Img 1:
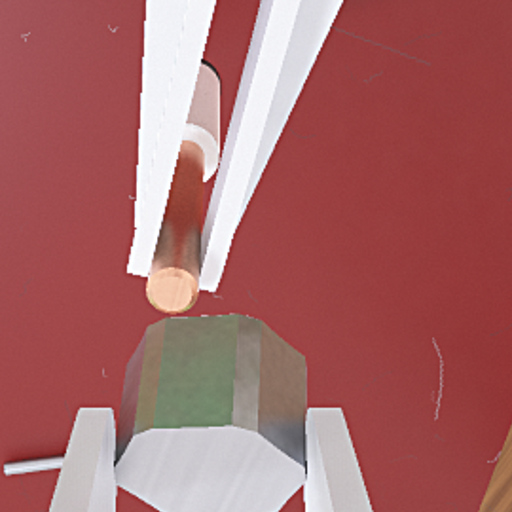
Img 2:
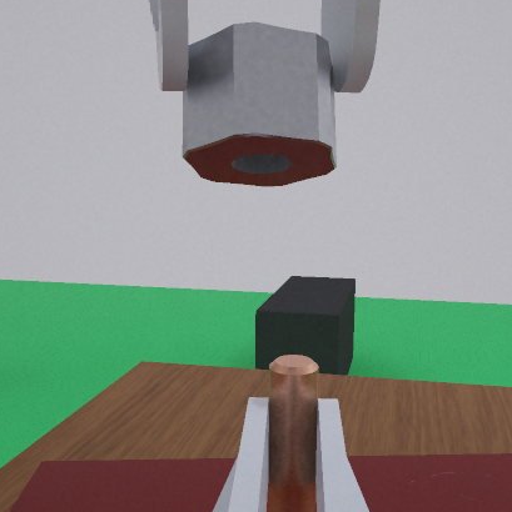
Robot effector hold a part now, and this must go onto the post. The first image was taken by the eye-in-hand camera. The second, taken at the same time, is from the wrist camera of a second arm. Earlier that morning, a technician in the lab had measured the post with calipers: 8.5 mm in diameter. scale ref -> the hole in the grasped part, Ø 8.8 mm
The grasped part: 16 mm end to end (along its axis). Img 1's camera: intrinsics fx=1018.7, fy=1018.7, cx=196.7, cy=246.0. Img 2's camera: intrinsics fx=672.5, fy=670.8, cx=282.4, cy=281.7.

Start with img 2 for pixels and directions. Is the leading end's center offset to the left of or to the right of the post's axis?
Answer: left
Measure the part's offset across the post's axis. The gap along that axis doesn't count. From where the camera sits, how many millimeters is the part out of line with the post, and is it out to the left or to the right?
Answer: 5.4 mm, to the left
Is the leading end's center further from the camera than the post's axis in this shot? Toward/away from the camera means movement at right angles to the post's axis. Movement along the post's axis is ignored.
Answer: no
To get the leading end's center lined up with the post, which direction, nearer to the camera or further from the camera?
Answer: further
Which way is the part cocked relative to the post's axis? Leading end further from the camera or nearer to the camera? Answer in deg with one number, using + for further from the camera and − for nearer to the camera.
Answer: -22
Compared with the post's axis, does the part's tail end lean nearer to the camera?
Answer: no
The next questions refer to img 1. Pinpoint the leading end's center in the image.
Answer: (216, 365)
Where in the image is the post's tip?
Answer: (172, 294)
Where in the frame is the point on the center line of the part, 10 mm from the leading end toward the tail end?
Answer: (211, 433)
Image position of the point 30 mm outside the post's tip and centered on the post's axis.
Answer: (161, 401)
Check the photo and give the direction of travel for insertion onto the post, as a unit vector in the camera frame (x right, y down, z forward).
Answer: [0.02, -0.44, 0.90]
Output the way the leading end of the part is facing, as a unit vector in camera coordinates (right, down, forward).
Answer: [0.07, -0.74, 0.67]
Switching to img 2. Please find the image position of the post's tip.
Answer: (293, 360)
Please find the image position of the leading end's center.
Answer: (261, 164)
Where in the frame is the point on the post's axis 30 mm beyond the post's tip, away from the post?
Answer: (296, 185)
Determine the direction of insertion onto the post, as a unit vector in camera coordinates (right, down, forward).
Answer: [-0.01, 0.98, 0.22]
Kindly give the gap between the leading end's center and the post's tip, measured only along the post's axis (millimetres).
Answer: 33.8
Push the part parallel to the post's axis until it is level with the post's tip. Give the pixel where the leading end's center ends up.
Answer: (260, 380)
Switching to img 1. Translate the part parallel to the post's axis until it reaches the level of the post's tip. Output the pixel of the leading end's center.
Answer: (218, 248)
